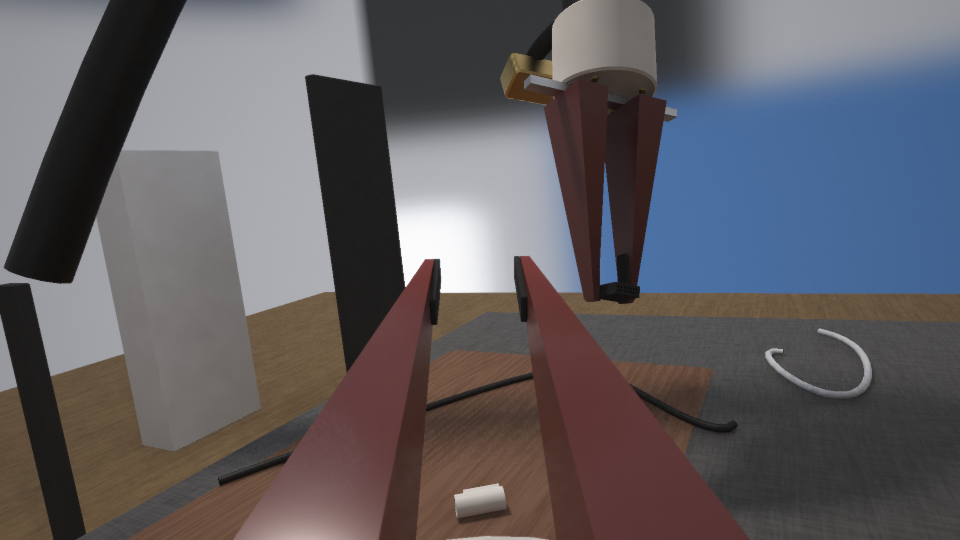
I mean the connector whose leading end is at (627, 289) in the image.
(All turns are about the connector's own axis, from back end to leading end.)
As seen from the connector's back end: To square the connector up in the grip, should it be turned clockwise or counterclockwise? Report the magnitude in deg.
5° clockwise
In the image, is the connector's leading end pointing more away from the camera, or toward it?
Toward
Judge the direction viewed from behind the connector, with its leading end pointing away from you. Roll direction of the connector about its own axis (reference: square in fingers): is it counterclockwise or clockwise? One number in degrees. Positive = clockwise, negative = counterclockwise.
-5
